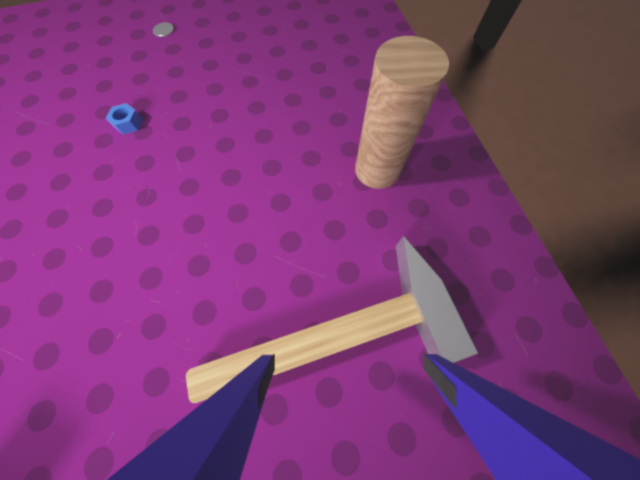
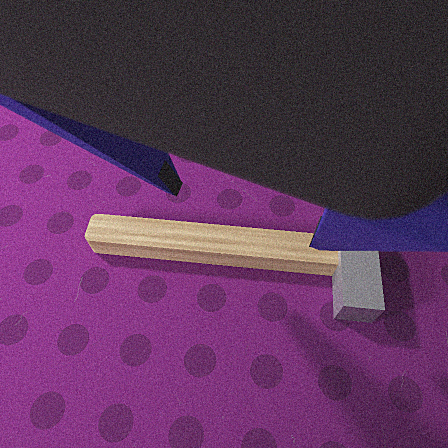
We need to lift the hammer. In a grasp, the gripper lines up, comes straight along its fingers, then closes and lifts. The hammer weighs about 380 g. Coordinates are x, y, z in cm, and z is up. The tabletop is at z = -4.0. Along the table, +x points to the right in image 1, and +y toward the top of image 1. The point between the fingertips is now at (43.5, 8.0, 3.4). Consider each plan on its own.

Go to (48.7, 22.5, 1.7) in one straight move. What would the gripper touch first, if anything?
Nothing

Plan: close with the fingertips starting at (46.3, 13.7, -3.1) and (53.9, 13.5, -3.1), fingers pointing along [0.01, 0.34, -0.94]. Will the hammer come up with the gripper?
Yes.

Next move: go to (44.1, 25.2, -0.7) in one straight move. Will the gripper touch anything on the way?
Yes
